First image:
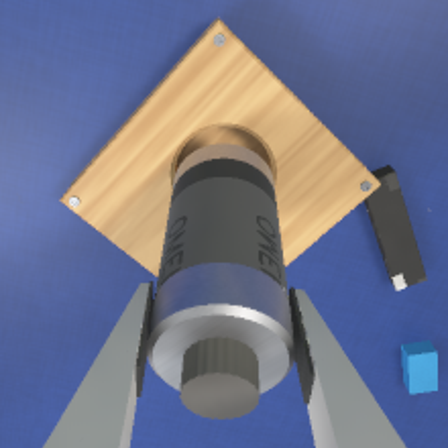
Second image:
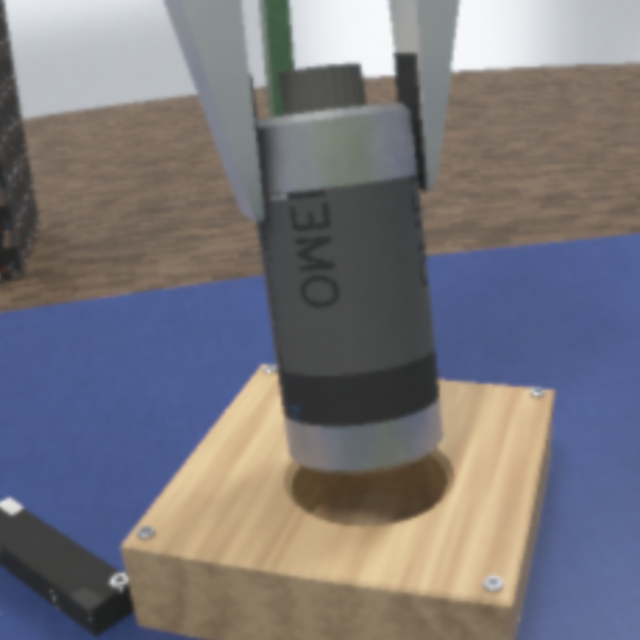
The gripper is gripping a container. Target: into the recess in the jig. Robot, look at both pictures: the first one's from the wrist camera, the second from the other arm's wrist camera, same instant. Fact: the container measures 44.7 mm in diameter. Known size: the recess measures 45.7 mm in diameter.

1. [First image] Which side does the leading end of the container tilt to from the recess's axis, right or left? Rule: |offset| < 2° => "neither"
Right

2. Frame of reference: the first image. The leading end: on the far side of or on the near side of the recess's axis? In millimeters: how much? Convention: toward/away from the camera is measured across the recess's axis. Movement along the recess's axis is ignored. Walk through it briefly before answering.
The first image: leading end at [223, 185], recess at [223, 175]
The second image: leading end at [366, 448], recess at [369, 475]
Let g be the gap along the axis, d the offset away from the first image's camera, and s the offset to the right in the first image
s ≈ -0.3 mm
In the first image it looks 4.2 mm out along the axis: 0.34 g + 0.94 d = 4.2
In the second image it looks 7.9 mm out along the axis: 0.83 g + 0.46 d - 0.3 s = 7.9
Solving: g = 8.7 mm, d = 1.3 mm
Final answer: Far side, 1.3 mm

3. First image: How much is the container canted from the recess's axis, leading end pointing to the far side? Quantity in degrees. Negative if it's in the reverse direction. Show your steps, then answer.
If it were straight, the container would be seen about 21° from end-on
It's seen about 33° from end-on
Its tail end leans 33 - 21 = 12° to the far side, so its leading end points to the near side
Final answer: -12
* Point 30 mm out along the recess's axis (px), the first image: [225, 200]
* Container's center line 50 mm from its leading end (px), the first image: [222, 259]
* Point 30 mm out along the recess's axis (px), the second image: [365, 384]
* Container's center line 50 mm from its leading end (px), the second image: [346, 276]
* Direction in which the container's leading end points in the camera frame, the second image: [0.13, 0.96, 0.26]
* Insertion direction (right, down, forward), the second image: [0.08, 0.88, 0.47]
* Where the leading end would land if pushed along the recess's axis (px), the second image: [367, 473]
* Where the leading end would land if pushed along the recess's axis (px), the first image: [223, 178]

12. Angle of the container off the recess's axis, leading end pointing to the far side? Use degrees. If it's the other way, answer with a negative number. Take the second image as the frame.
-12

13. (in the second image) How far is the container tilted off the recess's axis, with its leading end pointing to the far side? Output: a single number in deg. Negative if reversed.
-12
